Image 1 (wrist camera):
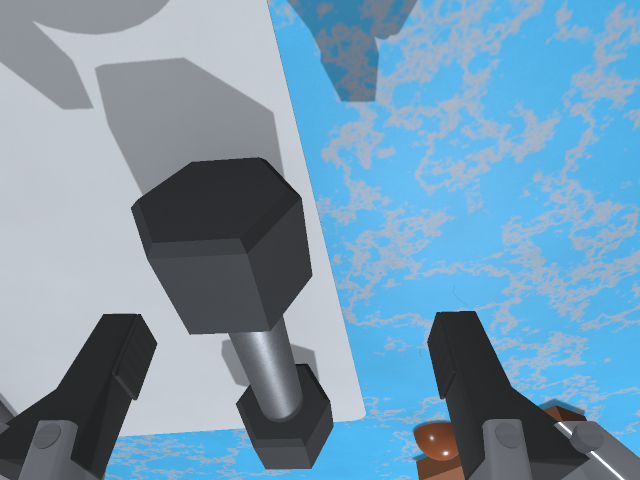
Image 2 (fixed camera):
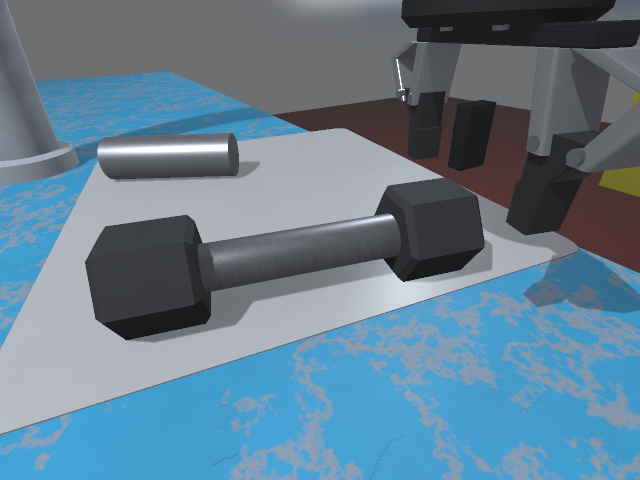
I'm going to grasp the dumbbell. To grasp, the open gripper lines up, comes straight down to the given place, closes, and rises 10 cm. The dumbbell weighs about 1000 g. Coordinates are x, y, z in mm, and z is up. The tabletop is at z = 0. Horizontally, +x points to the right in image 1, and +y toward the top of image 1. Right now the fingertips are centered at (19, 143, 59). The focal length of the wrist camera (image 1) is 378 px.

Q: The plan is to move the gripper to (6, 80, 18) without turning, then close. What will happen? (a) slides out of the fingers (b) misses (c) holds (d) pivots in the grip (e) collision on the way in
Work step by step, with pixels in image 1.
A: Open fingertips: (193, 331) and (356, 330)
Their height above the table: 18 mm
Way in: clear.
The fingers overlap it by 17 mm from their tips.
Width at the pads: 24 mm
Once gripped, the pads press on it head-on.
Weight: about 1000 g
Center of mass: (265, 353), 10 mm horizontally from the middle of where it's gripped
The pads can hold that.
Answer: c

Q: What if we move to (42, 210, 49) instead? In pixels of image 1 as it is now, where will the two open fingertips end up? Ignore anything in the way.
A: (183, 46) and (639, 37)

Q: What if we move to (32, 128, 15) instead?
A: (234, 253) and (431, 251)

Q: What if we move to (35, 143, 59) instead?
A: (209, 329) and (492, 327)
